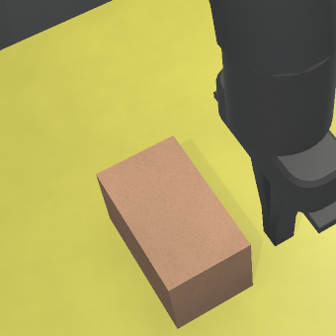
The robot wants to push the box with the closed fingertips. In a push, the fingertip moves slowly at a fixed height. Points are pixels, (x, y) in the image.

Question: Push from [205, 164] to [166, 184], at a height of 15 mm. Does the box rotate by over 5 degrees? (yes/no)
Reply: yes
